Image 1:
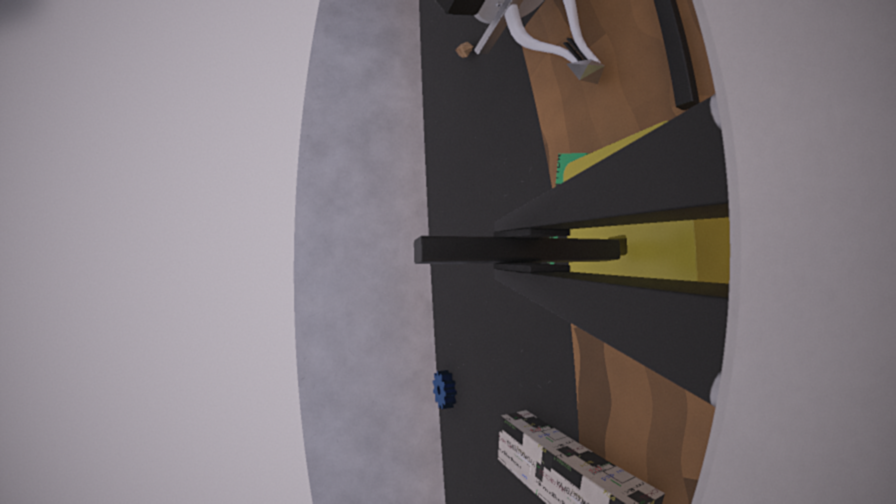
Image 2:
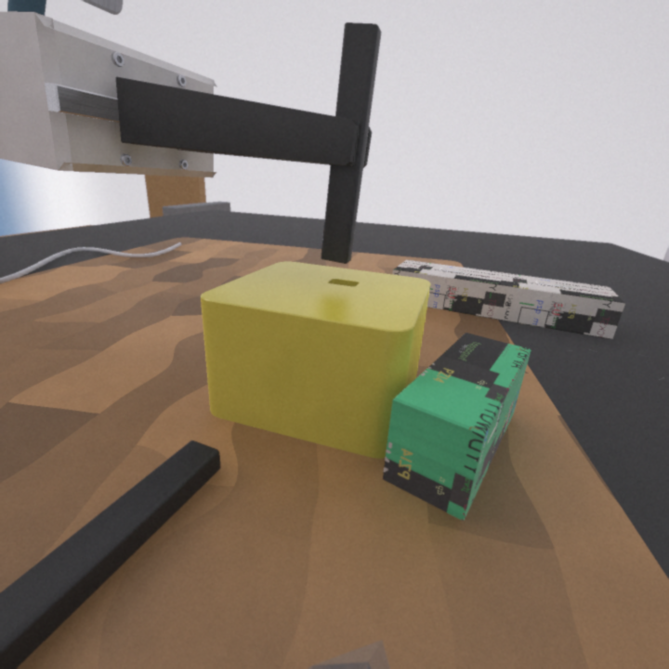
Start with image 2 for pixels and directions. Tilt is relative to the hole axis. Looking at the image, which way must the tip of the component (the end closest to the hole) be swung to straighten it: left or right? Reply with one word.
right
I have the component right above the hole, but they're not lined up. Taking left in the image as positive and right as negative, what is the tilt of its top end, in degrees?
-3.6°
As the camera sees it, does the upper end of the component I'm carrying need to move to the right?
No
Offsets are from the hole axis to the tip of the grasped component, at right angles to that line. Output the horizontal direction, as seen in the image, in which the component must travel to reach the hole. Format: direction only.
right
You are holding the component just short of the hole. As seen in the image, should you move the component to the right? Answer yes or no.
Yes
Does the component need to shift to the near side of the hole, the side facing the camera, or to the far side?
near
